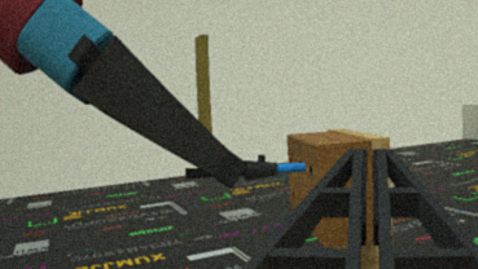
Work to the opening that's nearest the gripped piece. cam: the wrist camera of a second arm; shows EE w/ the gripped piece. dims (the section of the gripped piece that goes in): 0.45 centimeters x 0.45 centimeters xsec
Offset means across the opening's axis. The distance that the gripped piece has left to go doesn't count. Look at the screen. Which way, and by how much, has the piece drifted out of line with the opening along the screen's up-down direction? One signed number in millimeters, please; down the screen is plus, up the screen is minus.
-2 mm
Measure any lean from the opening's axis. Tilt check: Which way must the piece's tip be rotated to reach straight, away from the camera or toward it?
The tip must be rotated 8° away from the camera.
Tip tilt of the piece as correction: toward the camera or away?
As correction, the tip should be tilted 8° away from the camera.
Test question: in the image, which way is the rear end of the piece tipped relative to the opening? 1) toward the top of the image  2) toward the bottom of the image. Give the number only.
1
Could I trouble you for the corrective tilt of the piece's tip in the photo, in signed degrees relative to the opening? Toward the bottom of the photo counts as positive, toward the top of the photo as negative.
-2°
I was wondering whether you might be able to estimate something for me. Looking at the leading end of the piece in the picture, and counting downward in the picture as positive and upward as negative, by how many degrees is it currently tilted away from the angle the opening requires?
+2°
